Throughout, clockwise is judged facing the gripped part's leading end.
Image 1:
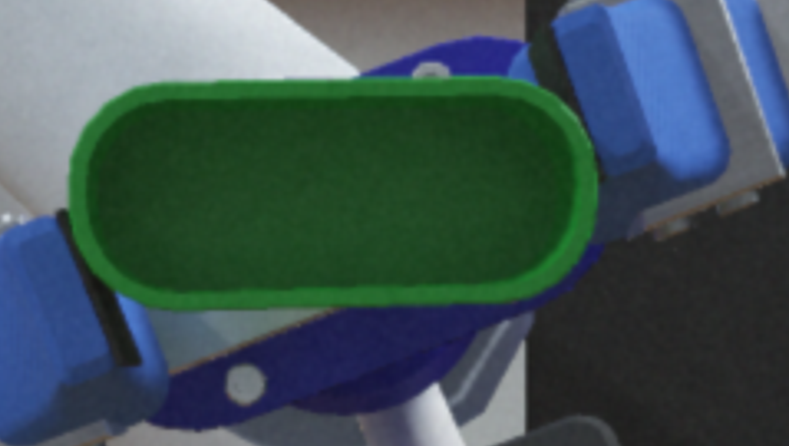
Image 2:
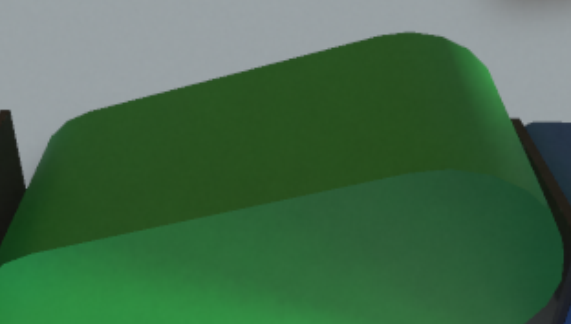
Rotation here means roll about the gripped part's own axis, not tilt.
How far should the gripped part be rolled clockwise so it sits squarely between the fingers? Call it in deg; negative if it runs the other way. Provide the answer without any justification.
-19
